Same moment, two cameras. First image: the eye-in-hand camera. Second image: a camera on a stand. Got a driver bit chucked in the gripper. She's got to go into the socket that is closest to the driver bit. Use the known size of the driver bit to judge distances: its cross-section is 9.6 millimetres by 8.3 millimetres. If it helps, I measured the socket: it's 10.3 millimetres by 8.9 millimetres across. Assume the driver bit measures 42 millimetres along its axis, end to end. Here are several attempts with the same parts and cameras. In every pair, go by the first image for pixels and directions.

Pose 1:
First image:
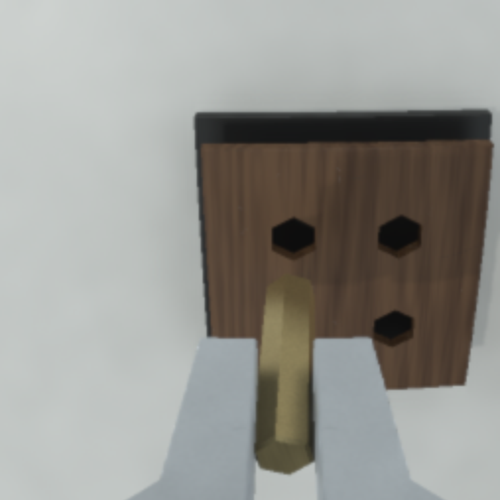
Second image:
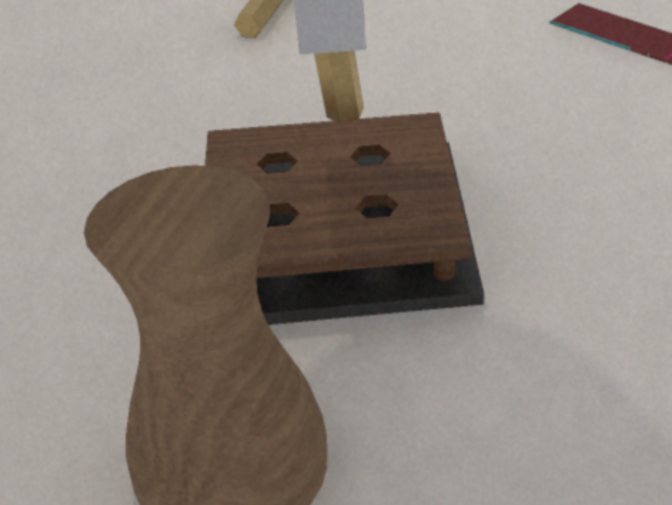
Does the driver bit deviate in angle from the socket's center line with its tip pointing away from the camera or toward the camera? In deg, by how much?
4.7° toward
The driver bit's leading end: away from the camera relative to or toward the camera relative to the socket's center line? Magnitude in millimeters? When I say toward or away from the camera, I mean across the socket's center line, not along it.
5 mm away

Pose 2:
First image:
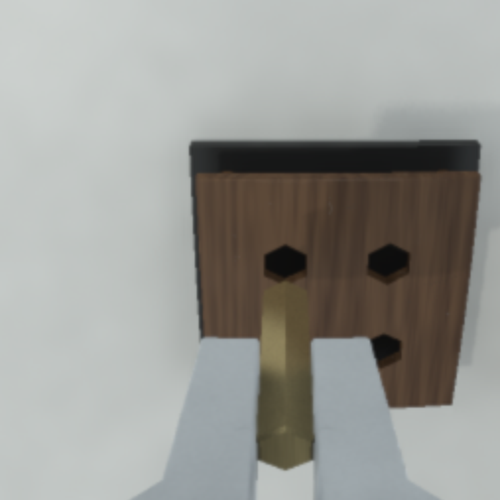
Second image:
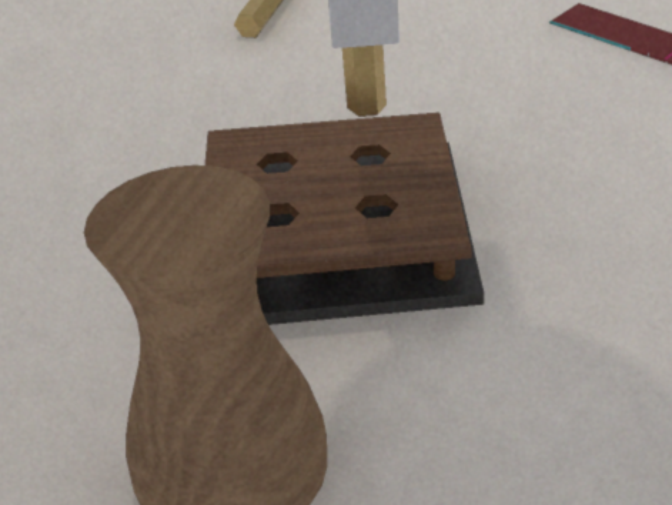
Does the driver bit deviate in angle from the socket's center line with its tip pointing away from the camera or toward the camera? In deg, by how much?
0.0°
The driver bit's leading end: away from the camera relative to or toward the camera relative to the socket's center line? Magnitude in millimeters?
0 mm
